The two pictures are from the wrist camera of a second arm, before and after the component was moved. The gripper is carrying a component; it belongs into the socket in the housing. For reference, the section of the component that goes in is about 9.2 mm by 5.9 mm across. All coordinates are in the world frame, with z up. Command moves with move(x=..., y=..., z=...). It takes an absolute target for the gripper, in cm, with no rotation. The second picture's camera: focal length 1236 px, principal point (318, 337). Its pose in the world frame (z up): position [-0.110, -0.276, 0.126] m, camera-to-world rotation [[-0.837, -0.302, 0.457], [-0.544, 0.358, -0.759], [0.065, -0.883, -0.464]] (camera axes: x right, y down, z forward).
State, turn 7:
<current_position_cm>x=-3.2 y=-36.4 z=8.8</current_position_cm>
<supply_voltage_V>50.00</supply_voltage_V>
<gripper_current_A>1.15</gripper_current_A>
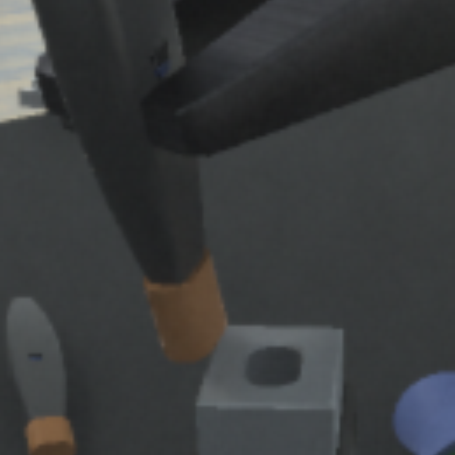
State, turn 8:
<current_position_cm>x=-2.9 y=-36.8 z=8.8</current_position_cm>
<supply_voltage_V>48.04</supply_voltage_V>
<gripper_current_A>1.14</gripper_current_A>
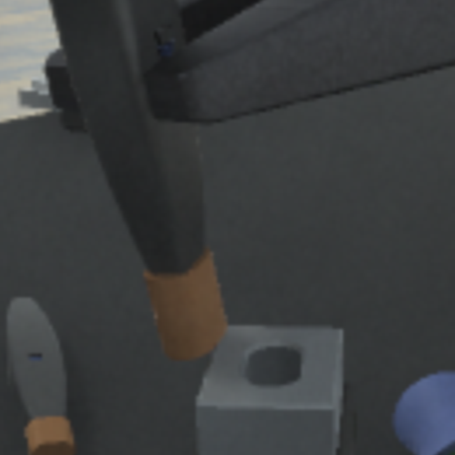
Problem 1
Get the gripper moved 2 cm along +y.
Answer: move(x=-2.9, y=-34.8, z=8.8)
